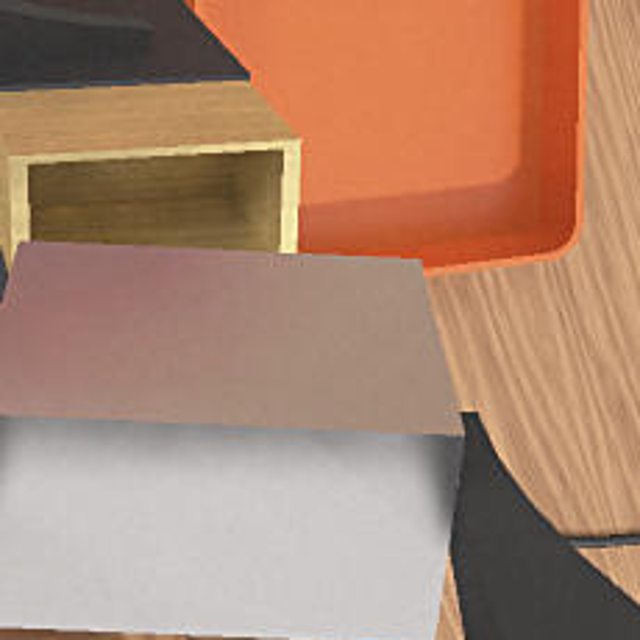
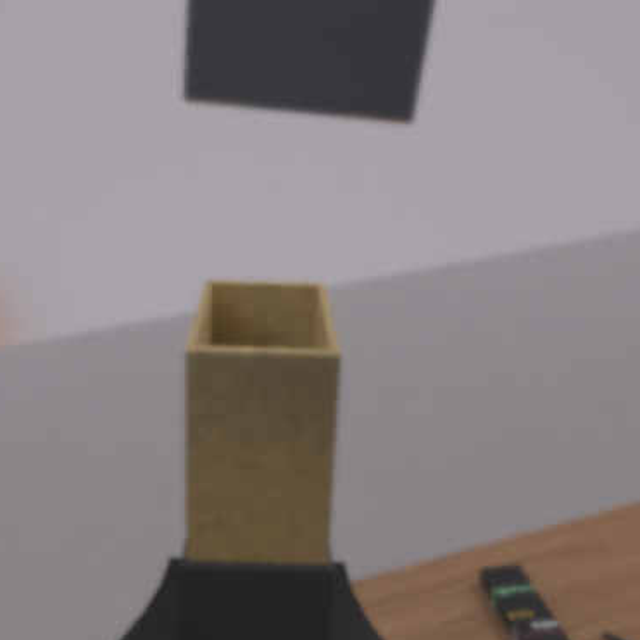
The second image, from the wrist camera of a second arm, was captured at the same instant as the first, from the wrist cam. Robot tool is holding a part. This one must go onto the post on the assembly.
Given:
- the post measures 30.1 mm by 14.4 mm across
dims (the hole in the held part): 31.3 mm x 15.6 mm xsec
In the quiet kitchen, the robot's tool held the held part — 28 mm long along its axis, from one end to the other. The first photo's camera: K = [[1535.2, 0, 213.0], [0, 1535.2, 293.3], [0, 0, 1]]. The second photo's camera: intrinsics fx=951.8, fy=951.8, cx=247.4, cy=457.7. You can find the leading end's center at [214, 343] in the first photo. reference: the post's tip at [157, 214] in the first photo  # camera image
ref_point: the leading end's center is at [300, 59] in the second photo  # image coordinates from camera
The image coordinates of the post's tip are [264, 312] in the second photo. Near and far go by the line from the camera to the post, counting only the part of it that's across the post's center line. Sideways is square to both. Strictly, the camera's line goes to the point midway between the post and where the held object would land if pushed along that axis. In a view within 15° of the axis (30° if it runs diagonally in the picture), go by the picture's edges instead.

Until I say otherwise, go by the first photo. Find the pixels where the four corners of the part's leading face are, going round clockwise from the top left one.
[19, 238], [419, 257], [396, 441], [21, 424]

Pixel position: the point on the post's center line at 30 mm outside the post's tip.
[227, 339]

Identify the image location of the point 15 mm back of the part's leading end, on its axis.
[213, 435]

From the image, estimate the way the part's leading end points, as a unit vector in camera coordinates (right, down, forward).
[0.01, -0.47, 0.88]

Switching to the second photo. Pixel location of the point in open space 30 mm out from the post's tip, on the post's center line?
[273, 1]

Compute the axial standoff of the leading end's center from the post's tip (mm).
25 mm

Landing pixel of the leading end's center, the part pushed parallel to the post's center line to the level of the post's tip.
[290, 312]

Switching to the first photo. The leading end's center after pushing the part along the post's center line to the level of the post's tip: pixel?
[158, 240]

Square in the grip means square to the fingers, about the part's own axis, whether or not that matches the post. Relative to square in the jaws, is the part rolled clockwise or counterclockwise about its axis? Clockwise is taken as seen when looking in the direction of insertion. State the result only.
clockwise

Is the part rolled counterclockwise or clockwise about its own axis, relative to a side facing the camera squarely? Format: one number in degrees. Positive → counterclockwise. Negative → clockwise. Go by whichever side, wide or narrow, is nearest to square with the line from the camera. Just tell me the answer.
-2.4

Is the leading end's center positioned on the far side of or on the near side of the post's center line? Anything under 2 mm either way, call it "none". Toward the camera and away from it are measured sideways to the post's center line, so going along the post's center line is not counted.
far side

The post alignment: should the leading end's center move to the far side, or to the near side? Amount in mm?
near side, 3 mm

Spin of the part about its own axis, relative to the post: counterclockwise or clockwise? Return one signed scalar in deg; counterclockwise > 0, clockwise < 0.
-1.3

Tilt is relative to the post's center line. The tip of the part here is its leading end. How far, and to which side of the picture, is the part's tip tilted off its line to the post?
13.8° to the right

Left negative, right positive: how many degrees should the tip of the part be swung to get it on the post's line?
-13.8°

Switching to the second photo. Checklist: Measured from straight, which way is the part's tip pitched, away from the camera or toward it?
The tip is pitched 13.6° away from the camera.

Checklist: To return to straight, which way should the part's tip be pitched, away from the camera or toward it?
The tip should be pitched 13.6° toward the camera.

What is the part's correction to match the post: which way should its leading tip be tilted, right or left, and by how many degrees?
Right, 3.9 degrees

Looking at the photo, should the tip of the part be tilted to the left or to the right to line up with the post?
To the right.

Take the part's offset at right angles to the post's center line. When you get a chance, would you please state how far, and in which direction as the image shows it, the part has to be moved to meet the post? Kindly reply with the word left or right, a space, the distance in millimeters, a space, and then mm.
left 3 mm
